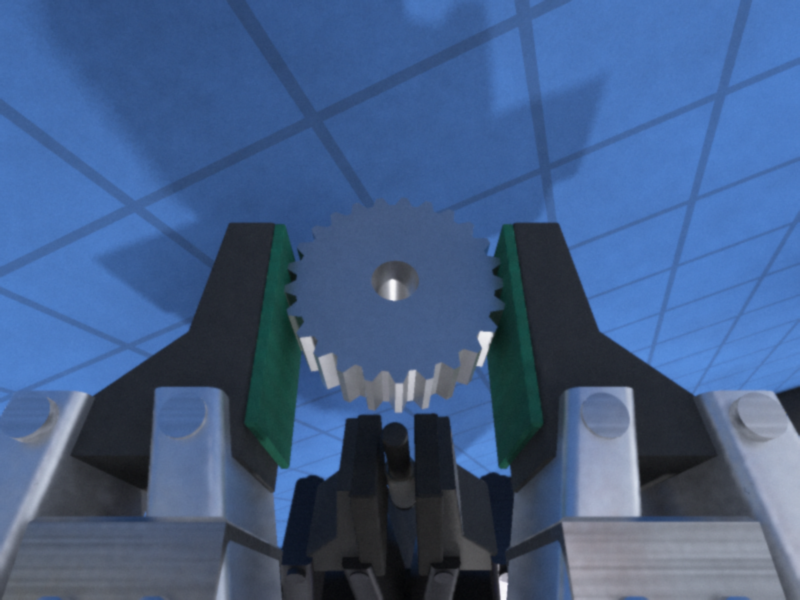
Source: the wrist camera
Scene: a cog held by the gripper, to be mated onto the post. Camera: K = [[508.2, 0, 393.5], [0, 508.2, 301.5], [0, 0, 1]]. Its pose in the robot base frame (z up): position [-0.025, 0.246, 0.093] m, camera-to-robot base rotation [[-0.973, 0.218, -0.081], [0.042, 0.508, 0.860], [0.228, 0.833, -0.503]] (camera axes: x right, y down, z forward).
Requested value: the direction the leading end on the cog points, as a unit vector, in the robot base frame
[0.04, 1.00, 0.00]
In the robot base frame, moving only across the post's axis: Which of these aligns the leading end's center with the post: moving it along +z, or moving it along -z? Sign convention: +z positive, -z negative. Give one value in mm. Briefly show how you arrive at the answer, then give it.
Move right ≈ -2.7 mm, along [-0.99, -0.01, 0.11]
Move farther from the camera ≈ -2.0 mm, along [-0.11, 0.06, -0.99]
z: -2.7 × 0.11 + -2.0 × -0.99 = 1.7 mm
So: 1.7
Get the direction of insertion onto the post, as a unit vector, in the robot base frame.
[0.00, 1.00, 0.06]
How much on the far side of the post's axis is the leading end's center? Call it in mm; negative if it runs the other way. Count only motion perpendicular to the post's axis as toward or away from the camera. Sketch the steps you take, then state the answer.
Leading end at (395, 318), post at (394, 434)
Gap along the axis ≈ 42.3 mm
Pushed straight on, it lands at (405, 423)
Its miss has a component of 9.3 px farther from the camera
Scale that way ≈ 4.53 px/mm
Offset = 9.3 / 4.53 = 2.1 mm
So: 2.1
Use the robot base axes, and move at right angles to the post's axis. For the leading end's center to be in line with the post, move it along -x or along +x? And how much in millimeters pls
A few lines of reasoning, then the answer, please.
Move right ≈ -2.7 mm, along [-0.99, -0.01, 0.11]
Move farther from the camera ≈ -2.0 mm, along [-0.11, 0.06, -0.99]
x: -2.7 × -0.99 + -2.0 × -0.11 = 2.9 mm
So: 2.9 mm +x
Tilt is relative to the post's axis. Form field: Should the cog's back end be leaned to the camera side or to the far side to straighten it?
The back end should be leaned 3° to the far side.
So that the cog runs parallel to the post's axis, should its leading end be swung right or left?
Right
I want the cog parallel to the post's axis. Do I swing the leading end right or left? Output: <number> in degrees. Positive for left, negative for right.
-3
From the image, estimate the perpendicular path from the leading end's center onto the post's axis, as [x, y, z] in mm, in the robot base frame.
[2.9, -0.1, 1.7]
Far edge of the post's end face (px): (393, 421)
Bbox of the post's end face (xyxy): [381, 421, 407, 447]
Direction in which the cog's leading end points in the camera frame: [0.00, 0.52, 0.86]
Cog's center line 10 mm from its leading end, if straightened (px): (390, 276)
